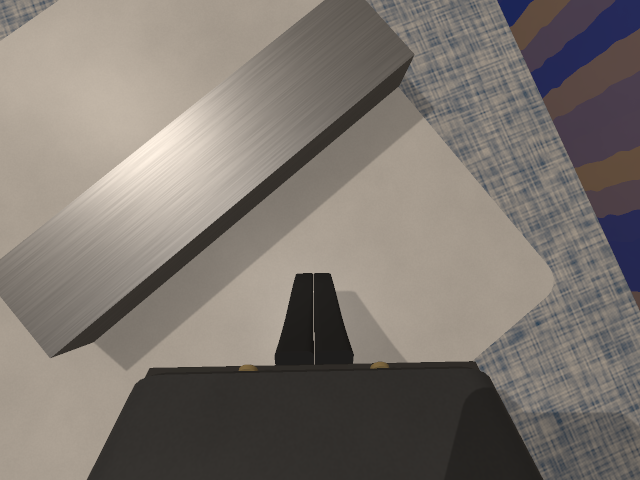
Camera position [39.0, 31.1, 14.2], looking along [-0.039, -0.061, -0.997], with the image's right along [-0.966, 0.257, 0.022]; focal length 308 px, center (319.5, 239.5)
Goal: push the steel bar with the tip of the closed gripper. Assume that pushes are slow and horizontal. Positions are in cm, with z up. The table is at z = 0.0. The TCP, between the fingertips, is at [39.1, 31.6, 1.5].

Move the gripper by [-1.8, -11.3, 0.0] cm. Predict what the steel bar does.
It slides, and turns counterclockwise by about 30° (seen from above).

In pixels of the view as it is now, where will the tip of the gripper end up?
[285, 12]

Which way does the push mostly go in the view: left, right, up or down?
up

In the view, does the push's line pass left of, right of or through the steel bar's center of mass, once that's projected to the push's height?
Right of it
